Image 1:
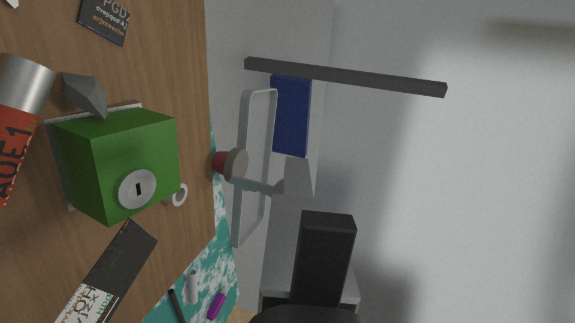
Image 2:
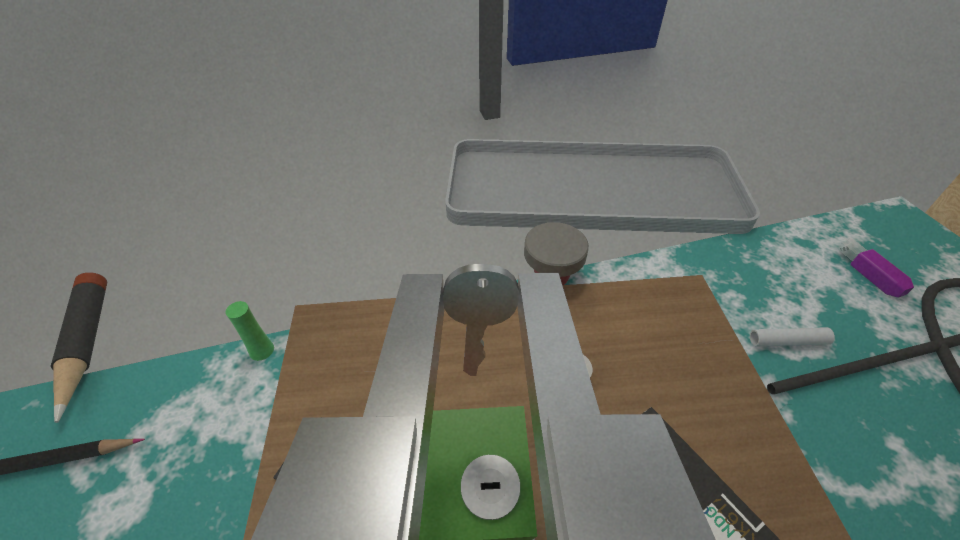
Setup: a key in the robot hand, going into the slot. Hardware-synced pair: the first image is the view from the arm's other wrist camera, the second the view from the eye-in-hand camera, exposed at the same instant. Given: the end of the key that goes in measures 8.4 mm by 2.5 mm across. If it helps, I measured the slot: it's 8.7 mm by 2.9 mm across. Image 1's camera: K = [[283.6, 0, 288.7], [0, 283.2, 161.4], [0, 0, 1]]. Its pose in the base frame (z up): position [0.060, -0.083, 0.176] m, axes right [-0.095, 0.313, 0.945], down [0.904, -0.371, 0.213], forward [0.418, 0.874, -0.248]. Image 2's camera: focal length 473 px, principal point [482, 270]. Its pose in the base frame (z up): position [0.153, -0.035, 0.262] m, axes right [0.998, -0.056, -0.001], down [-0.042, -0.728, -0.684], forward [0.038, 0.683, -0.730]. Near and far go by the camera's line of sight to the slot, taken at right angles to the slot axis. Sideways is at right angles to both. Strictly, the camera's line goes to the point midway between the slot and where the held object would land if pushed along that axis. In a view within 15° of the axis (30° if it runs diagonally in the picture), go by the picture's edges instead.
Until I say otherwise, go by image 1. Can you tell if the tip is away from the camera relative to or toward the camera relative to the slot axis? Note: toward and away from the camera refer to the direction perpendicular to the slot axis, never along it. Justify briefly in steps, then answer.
Tip at [229, 180], slot at [138, 189]
Gap along the axis ≈ 44.0 mm
Pushed straight in, it lands at [181, 162]
Its miss has a component of 26.1 px away from the camera
Scale that way ≈ 1.11 px/mm
Offset = 26.1 / 1.11 = 23.5 mm
=> Away

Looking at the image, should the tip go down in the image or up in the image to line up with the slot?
Down

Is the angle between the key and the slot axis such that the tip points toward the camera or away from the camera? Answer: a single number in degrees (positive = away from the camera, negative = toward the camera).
-16

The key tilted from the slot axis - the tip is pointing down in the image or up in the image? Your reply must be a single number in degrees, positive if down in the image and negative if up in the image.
7
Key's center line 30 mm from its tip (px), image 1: [272, 192]
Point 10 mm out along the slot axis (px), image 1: [149, 194]
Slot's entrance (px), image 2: [490, 485]
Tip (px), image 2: [473, 373]
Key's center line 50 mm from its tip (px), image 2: [482, 280]
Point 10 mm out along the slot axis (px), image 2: [491, 482]
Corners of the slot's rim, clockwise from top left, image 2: [480, 482], [500, 481], [500, 488], [480, 490]
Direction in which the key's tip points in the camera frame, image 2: [-0.08, 0.76, 0.64]
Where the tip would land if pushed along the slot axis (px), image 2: [473, 406]

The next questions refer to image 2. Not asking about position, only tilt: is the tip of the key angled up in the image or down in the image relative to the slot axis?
Down

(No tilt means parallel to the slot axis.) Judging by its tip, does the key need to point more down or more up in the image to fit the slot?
up
